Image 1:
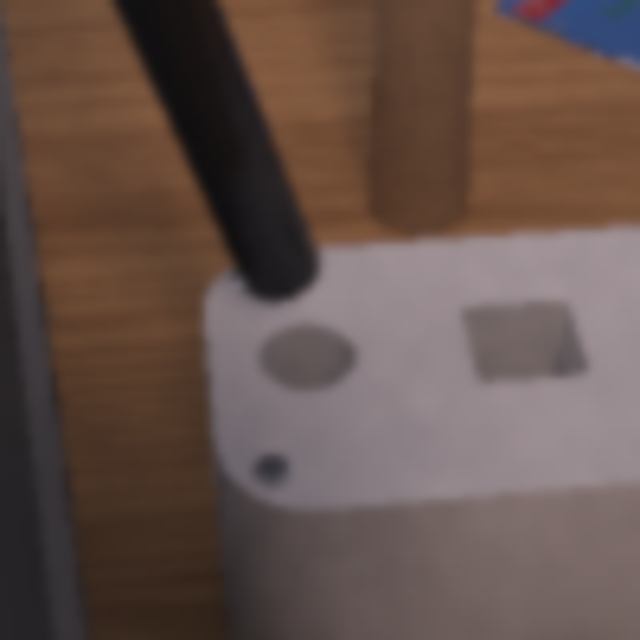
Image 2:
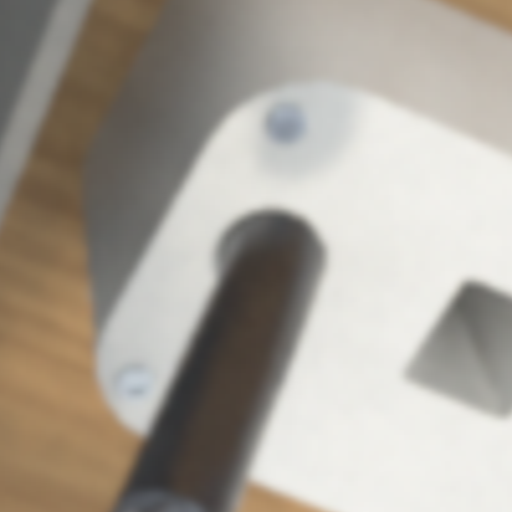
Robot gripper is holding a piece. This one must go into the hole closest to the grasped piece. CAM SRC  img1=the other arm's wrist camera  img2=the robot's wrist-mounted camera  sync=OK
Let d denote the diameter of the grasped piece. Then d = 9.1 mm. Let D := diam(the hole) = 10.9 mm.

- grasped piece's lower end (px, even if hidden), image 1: (283, 274)
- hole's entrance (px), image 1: (307, 356)
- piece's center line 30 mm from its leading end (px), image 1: (203, 87)
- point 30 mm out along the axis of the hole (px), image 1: (303, 137)
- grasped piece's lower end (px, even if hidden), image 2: (281, 253)
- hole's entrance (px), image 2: (268, 258)
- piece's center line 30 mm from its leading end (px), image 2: (210, 424)
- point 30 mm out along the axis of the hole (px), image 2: (307, 414)
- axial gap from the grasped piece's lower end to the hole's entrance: 9 mm
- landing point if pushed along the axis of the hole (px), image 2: (270, 213)
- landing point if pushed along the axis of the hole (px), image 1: (285, 332)

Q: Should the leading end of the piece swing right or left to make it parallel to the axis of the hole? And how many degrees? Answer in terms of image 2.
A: left, 18 degrees

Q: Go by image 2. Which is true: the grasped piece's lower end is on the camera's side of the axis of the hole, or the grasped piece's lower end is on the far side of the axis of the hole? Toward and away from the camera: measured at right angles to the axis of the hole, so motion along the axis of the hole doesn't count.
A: camera's side

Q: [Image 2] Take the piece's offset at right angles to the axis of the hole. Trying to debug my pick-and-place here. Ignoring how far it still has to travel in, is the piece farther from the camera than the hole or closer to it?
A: Closer

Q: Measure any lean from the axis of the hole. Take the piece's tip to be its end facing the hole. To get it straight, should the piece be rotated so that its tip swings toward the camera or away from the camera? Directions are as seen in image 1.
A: Toward the camera

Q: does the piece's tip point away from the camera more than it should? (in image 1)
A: yes

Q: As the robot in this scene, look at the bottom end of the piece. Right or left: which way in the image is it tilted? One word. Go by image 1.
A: right

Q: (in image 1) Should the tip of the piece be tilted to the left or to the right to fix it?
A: The tip should be tilted to the left.
